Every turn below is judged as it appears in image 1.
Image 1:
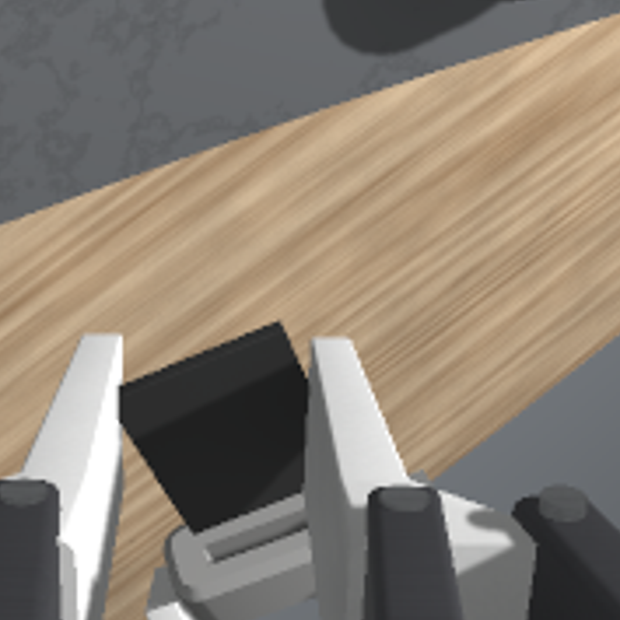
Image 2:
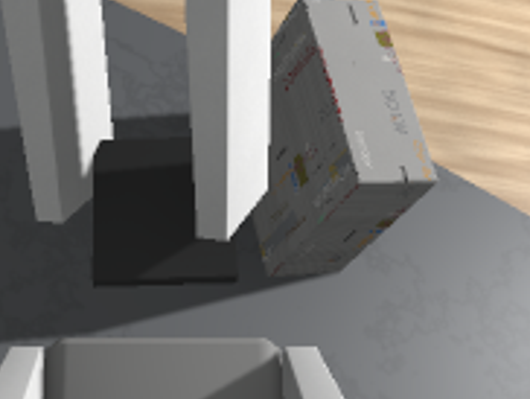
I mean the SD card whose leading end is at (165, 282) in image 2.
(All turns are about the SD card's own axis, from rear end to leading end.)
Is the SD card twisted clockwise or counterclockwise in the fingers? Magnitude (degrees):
Counterclockwise, 13.4°
